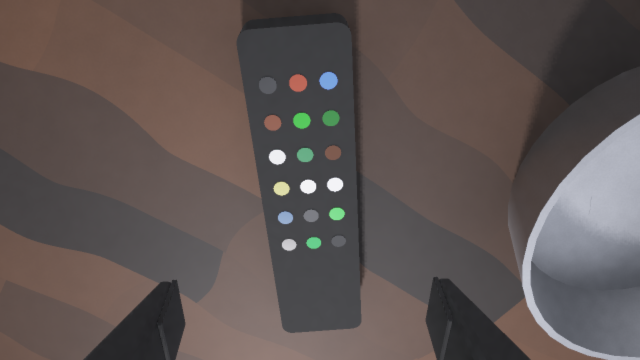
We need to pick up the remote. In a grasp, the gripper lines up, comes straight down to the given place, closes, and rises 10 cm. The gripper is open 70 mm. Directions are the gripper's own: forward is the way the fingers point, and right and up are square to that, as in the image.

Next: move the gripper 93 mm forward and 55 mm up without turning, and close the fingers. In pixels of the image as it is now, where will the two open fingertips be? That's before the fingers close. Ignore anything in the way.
(215, 26) and (392, 27)

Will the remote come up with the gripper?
Yes.

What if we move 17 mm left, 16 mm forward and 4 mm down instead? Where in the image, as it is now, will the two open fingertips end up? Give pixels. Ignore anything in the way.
(140, 276) and (362, 274)
